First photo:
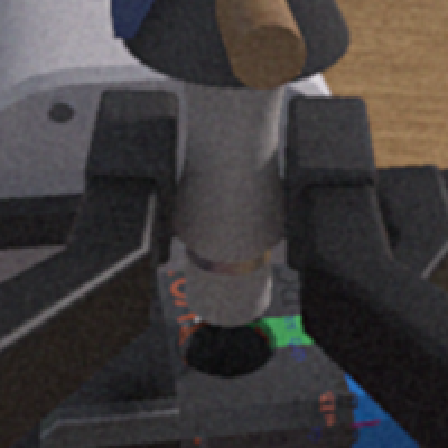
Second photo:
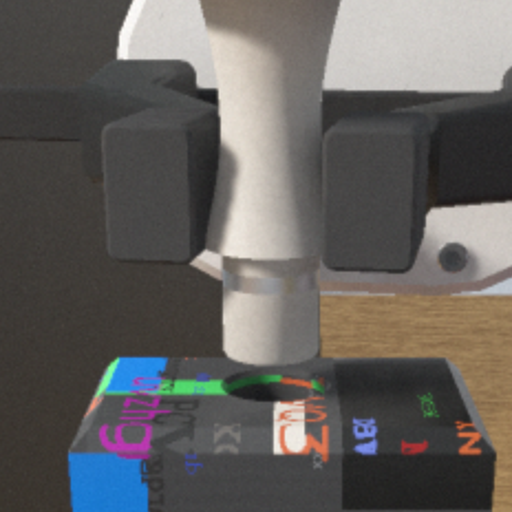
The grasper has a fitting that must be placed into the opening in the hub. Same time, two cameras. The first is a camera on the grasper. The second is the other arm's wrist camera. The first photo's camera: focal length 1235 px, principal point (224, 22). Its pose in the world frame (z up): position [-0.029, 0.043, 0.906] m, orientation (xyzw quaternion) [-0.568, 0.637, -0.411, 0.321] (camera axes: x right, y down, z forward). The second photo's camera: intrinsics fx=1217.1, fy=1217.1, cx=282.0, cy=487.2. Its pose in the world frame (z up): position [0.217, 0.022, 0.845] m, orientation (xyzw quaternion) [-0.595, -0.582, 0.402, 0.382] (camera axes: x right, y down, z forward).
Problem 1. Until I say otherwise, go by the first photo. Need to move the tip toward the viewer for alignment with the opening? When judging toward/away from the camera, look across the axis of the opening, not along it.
Yes
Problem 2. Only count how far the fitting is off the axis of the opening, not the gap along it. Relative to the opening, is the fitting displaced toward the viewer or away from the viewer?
Away from the viewer
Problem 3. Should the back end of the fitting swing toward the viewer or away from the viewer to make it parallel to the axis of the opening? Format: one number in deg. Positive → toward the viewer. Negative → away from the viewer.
0
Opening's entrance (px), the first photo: (225, 341)
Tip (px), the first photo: (226, 298)
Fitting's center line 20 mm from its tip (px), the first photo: (231, 161)
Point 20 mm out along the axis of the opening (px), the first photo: (230, 207)
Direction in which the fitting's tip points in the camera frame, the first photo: [-0.02, 0.89, 0.46]
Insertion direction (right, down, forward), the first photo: [-0.02, 0.89, 0.46]
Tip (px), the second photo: (271, 352)
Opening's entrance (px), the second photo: (275, 384)
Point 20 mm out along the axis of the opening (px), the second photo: (275, 206)
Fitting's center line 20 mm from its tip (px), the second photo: (270, 166)
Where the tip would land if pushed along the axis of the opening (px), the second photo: (271, 391)
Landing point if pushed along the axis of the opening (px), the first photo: (226, 327)
